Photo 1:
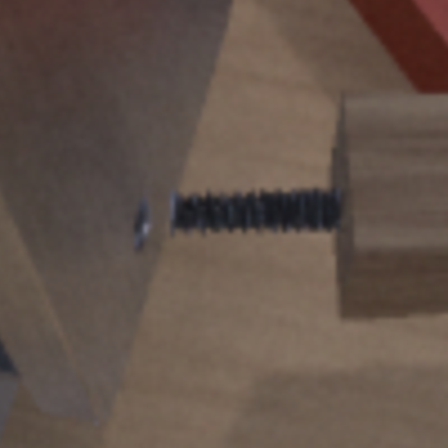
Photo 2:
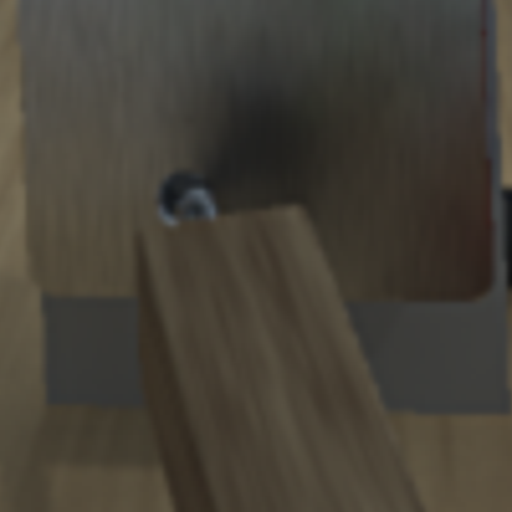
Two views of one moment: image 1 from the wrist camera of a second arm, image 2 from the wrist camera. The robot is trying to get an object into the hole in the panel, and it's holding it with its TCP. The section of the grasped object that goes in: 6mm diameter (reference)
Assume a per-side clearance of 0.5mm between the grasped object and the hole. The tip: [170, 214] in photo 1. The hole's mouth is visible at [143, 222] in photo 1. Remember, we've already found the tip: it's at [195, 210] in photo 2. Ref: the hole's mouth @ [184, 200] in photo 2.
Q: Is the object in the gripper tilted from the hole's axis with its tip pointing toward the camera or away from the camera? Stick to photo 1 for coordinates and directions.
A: toward
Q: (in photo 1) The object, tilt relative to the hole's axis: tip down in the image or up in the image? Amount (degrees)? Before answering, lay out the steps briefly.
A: Tip at [170, 214]
30 mm back along its center line: [412, 207]
If it were straight, that would be at [410, 261]
The difference has a component of 54.5 px up in the image
At about 8.15 px/mm, that's 54.5 / 8.15 = 6.7 mm
Its rear end leans asin(6.7 / 30) = 13° that way, so its tip points down in the image
Answer: down, 13°
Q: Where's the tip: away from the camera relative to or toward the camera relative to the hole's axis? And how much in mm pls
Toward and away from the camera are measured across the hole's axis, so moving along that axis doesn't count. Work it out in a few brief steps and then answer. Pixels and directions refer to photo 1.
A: Photo 1: tip at [170, 214], hole at [143, 222]
Photo 2: tip at [195, 210], hole at [184, 200]
Let g be the gap along the axis, d the offset away from photo 1's camera, and s the offset downward in photo 1
s ≈ -1.6 mm
In photo 1 it looks 3.0 mm out along the axis: 0.97 g + 0.22 d = 3.0
In photo 2 it looks 1.8 mm across the axis (right is positive): 0.65 d - 0.76 s = 1.8
Solving: g = 2.9 mm, d = 0.9 mm
Answer: away, 0.9 mm
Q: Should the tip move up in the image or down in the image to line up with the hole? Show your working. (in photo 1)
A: Tip at [170, 214], hole at [143, 222]
Gap along the axis ≈ 2.9 mm
Pushed straight in, it lands at [147, 209]
Its miss has a component of 13.2 px up in the image
Scale that way ≈ 8.18 px/mm
Offset = 13.2 / 8.18 = 1.6 mm
Answer: down
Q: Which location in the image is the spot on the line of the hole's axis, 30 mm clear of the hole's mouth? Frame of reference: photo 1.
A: [384, 270]
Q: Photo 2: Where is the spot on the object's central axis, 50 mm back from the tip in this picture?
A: [277, 460]
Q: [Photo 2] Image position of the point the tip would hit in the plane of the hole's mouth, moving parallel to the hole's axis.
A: [197, 200]
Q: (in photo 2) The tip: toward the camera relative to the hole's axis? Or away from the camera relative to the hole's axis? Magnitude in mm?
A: toward, 0.4 mm
